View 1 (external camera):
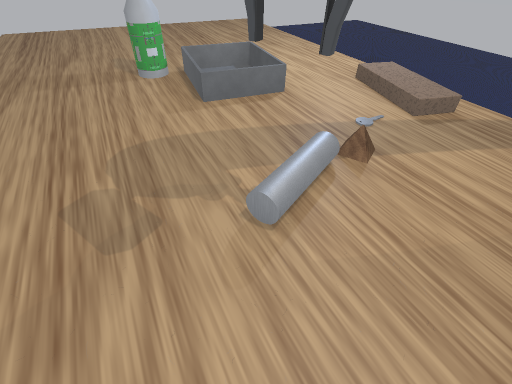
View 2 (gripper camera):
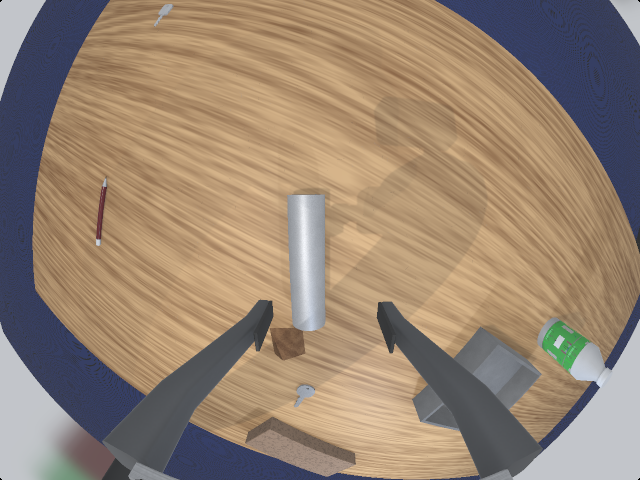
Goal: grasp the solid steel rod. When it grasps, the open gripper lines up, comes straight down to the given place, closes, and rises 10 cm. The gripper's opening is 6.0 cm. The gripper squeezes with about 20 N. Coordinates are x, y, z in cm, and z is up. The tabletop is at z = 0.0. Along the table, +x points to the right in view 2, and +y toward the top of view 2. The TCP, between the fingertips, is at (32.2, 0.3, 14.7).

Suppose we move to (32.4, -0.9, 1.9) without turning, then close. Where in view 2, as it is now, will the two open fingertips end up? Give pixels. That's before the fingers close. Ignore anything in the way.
(299, 263) and (355, 263)

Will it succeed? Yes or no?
No

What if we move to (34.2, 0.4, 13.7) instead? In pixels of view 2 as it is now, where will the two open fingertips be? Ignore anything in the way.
(307, 301) and (404, 300)

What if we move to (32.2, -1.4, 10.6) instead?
(285, 304) and (365, 305)
